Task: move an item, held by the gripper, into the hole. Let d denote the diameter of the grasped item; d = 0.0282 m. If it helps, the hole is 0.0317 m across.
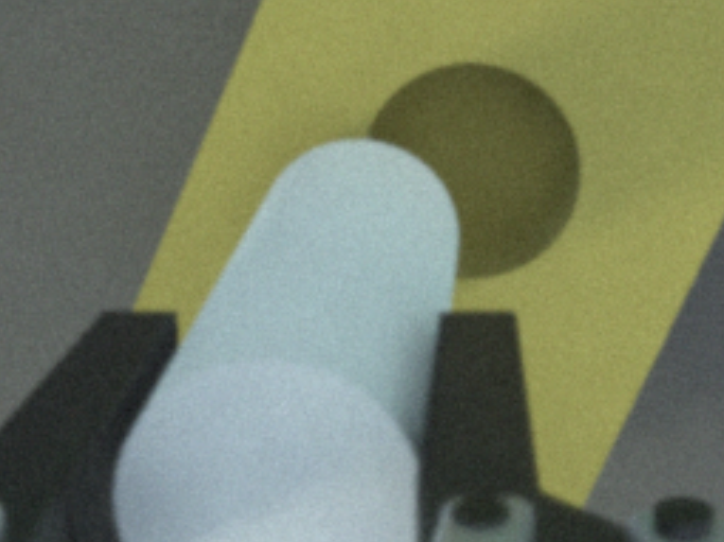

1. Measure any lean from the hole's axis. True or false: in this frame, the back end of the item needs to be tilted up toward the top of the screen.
True

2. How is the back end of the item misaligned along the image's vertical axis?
Tilted down

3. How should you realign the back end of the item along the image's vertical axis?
Tilt it up

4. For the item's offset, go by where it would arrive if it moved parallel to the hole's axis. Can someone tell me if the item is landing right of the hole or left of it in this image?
It's landing left of it.

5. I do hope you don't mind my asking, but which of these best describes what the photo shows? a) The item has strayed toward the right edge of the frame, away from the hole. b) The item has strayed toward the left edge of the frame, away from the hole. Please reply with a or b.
b

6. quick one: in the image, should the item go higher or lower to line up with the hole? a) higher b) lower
a

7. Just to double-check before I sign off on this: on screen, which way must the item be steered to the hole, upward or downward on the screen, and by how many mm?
Upward, 8.4 mm
